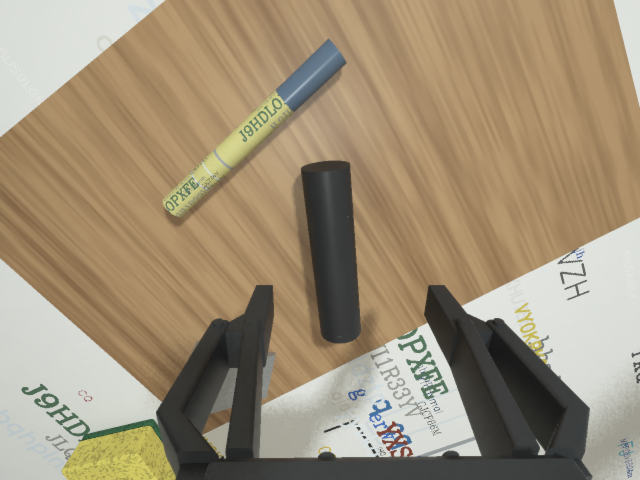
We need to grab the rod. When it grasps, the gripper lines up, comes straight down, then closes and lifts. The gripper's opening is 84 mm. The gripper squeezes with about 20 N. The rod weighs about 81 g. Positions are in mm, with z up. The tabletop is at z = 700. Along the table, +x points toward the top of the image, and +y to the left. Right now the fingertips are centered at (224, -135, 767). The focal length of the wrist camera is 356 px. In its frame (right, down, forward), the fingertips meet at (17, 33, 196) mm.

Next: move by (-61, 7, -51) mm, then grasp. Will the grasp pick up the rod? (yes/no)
yes

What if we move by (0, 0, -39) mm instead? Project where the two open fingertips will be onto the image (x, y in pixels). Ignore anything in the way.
(279, 267) and (408, 267)

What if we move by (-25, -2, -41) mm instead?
(283, 298) and (406, 298)

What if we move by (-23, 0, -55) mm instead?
(282, 284) and (399, 284)

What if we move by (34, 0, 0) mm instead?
(270, 244) and (433, 244)
